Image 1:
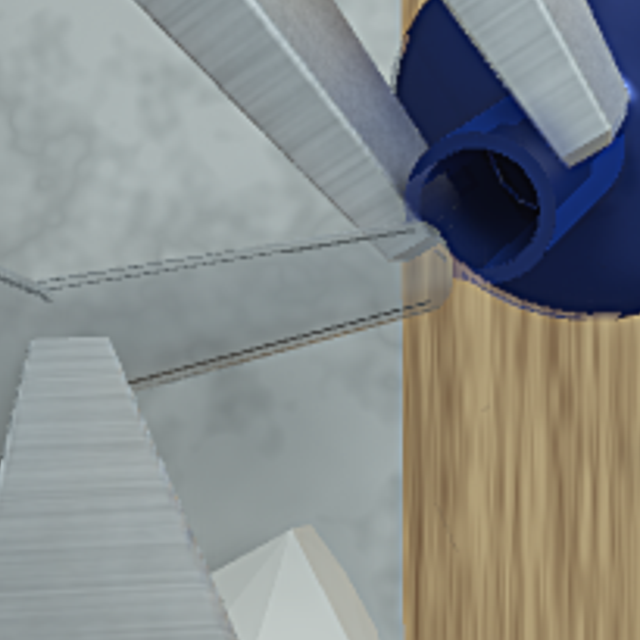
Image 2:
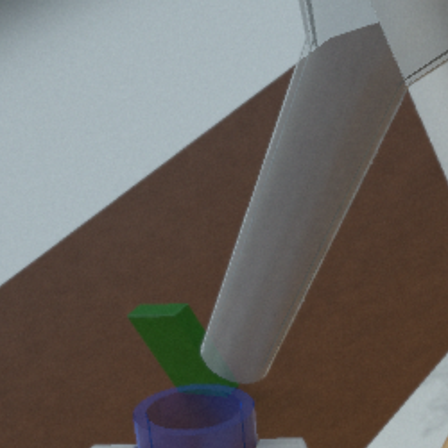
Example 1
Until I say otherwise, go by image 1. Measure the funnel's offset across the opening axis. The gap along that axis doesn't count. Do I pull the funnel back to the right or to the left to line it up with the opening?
right
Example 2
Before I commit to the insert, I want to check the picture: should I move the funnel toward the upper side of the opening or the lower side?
Move it toward the upper side in the picture.
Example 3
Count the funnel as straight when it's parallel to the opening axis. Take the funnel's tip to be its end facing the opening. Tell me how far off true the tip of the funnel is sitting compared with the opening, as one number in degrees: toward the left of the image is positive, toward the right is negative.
-29°
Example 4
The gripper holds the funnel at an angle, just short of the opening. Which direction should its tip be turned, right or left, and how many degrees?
Left, 29 degrees
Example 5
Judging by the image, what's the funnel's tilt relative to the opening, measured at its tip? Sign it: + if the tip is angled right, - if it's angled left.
29°
